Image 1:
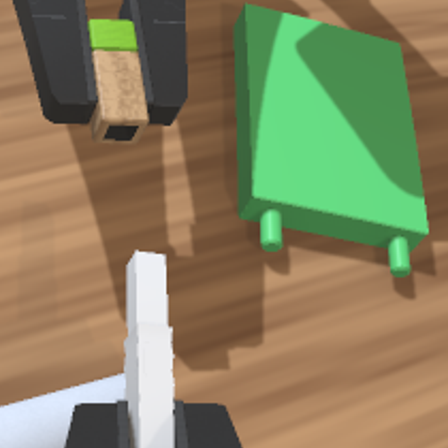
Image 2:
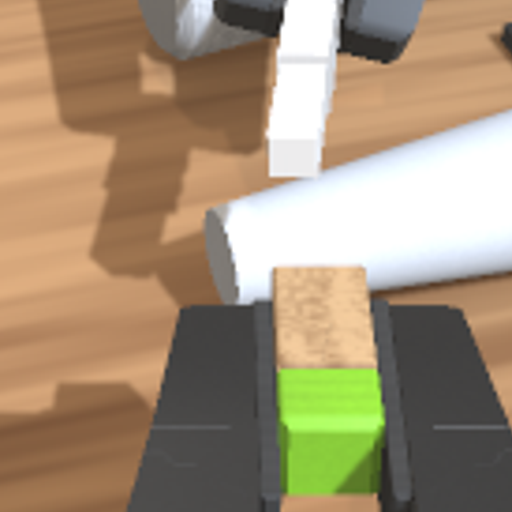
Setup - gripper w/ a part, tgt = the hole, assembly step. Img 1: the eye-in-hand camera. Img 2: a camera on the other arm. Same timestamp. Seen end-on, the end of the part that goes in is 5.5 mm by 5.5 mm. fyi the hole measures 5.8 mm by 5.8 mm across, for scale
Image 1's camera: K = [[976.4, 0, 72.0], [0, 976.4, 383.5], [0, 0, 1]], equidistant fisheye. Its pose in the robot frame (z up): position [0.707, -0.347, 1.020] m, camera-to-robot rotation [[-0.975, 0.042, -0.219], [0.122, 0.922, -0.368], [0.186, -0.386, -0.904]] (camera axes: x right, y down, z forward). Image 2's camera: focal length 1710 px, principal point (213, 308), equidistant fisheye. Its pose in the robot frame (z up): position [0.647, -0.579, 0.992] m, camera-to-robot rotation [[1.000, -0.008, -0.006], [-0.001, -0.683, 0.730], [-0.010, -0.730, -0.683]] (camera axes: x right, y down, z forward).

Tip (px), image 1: (145, 259)
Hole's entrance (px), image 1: (120, 132)
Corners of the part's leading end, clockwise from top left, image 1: (135, 250), (165, 254), (155, 268), (126, 264)
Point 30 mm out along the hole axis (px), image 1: (140, 280)
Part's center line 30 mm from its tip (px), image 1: (149, 418)
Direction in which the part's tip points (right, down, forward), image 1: [0.01, -0.93, 0.36]
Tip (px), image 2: (292, 158)
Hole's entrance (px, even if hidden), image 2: (316, 301)
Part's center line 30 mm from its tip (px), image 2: (313, 16)
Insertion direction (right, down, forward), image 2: [0.00, 0.59, -0.81]
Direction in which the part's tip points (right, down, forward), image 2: [-0.13, 0.65, -0.75]
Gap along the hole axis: 26 mm
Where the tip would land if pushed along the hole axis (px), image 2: (303, 296)
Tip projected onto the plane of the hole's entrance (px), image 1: (128, 131)
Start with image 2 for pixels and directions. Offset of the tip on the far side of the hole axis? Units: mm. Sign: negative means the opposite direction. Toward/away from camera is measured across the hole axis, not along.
-1
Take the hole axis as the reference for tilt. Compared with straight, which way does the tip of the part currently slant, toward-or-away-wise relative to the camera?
Away from the camera
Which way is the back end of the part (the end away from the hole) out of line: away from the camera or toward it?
Toward it
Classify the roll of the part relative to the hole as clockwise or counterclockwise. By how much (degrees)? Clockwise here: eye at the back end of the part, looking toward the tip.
Clockwise, 3 degrees
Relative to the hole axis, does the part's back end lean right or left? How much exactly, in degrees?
Right, 8 degrees
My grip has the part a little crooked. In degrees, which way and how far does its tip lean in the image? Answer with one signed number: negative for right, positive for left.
8°
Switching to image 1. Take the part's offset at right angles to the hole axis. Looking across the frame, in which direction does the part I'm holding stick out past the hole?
To the right.
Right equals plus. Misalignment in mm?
1 mm
